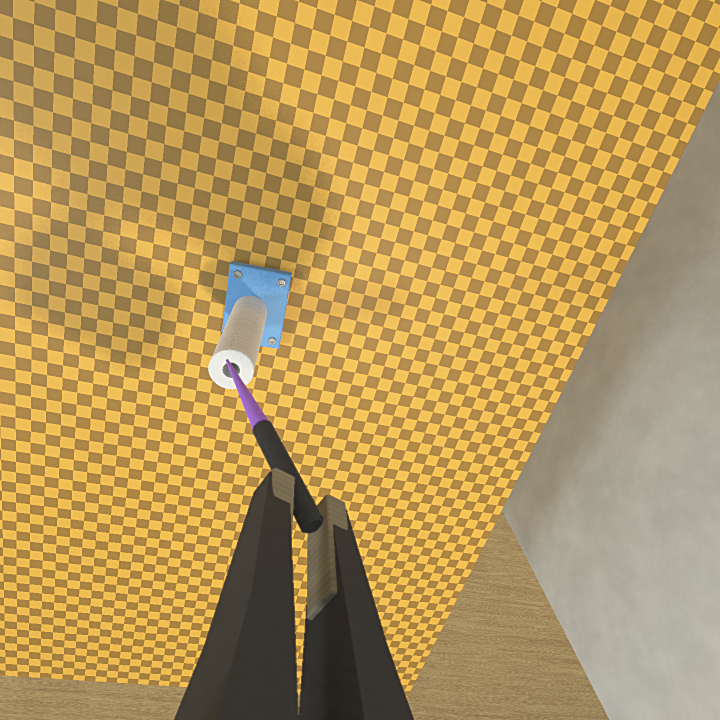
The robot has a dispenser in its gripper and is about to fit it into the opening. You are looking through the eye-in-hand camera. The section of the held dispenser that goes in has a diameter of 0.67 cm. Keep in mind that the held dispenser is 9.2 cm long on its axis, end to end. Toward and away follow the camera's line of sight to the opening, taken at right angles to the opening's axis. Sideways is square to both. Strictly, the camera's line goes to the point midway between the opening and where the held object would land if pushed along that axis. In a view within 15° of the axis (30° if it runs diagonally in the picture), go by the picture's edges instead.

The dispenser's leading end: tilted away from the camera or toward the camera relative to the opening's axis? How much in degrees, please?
Toward, 1°

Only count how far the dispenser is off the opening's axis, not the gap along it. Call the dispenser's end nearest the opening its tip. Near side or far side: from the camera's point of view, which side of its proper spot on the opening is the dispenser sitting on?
Near side

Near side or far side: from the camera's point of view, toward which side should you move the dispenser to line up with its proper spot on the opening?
Far side

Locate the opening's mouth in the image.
[231, 370]

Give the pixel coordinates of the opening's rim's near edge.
[233, 362]

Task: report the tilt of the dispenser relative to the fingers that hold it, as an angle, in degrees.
25°

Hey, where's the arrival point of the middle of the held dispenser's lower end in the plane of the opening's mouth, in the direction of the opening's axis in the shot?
[233, 341]
